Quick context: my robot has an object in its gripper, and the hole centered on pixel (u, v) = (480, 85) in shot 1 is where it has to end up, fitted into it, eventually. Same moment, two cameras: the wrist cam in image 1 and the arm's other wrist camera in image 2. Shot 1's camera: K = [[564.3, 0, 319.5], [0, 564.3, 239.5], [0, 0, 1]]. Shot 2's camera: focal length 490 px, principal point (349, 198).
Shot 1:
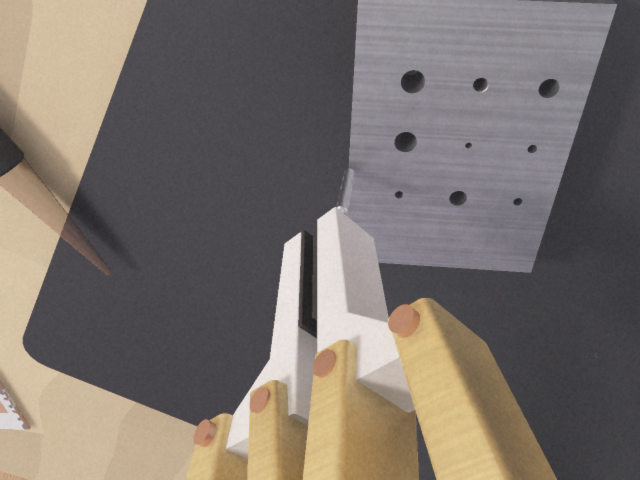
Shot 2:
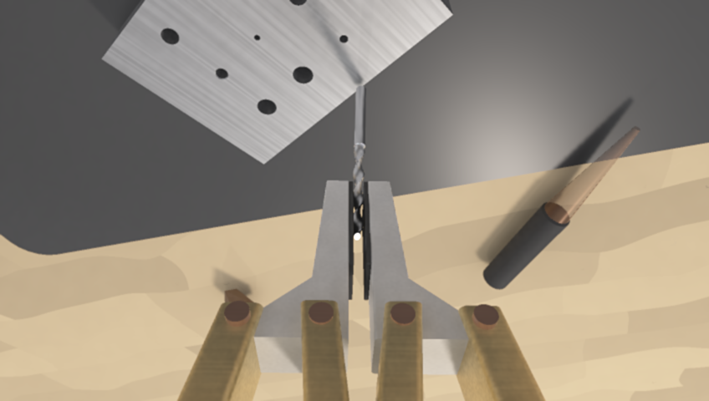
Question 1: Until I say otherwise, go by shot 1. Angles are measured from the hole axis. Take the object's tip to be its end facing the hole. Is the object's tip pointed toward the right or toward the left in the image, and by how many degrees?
Toward the right, 2°
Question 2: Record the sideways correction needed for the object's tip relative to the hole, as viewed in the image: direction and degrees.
Left, 2°
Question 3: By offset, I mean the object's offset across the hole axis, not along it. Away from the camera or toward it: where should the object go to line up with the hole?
Toward it
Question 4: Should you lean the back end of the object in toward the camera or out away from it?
away
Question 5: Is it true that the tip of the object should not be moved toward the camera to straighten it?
No
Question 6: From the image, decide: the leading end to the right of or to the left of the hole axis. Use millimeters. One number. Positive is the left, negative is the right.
36.4
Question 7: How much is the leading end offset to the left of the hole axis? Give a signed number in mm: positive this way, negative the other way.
36.4
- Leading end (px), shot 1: (349, 173)
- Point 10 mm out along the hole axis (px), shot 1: (486, 101)
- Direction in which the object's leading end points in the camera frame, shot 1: [0.13, -0.52, 0.84]
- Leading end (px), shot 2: (361, 88)
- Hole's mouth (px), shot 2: (221, 74)
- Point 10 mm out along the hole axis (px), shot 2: (215, 94)
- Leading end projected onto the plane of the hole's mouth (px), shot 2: (361, 85)
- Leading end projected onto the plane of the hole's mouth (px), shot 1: (349, 170)
